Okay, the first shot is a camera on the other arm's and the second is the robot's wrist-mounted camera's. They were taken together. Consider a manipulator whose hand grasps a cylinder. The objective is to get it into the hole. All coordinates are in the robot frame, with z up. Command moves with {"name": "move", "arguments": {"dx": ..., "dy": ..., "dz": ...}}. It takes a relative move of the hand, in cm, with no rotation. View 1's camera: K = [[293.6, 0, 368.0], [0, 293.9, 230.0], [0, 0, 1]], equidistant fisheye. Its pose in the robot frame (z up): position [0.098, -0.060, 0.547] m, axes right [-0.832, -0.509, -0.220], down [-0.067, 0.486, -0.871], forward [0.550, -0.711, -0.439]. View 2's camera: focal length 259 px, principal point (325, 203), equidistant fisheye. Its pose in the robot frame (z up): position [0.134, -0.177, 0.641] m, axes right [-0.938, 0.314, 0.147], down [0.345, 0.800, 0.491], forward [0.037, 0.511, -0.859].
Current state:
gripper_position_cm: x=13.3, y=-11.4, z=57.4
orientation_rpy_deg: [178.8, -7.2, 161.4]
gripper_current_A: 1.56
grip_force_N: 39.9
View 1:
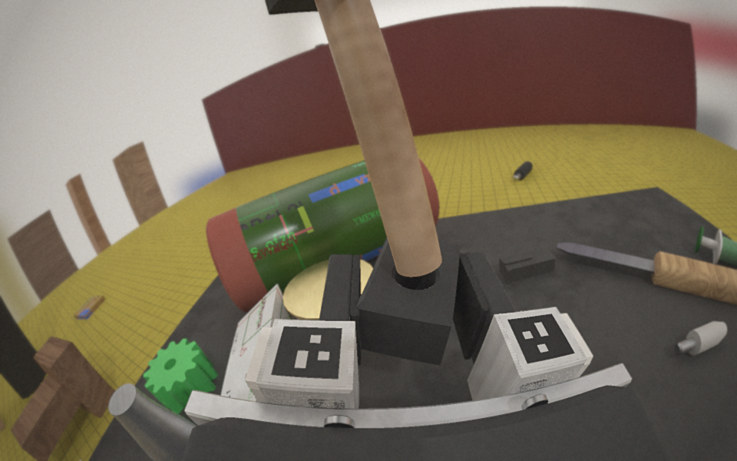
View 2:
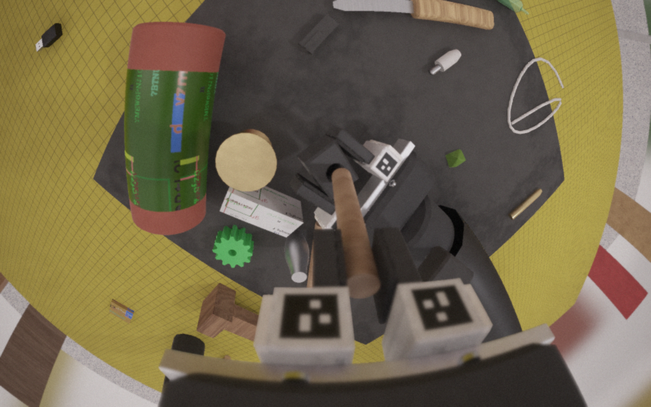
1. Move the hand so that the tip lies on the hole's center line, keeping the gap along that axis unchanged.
{"name": "move", "arguments": {"dx": 0.1, "dy": -0.2, "dz": 0.0}}

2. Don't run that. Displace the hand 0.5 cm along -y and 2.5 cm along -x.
{"name": "move", "arguments": {"dx": -2.5, "dy": -0.5, "dz": 0.0}}
